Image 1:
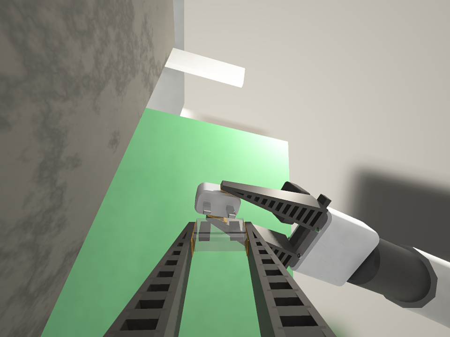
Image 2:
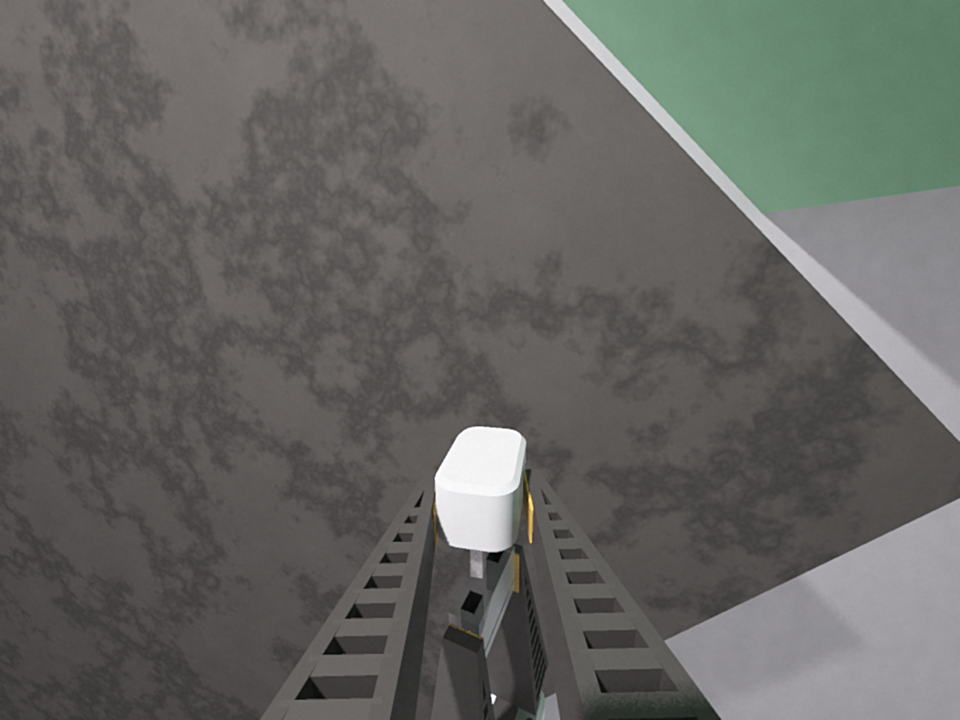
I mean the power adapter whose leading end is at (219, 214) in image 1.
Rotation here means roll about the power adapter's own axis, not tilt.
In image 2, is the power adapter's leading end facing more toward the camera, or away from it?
Away
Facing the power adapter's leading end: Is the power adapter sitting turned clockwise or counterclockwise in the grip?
Counterclockwise
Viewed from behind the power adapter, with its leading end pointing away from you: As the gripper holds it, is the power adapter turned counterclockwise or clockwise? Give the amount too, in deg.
Clockwise, 11°
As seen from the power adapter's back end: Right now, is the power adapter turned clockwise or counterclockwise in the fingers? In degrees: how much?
Clockwise, 11°
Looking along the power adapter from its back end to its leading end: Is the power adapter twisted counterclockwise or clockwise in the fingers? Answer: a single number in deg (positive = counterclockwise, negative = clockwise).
-11
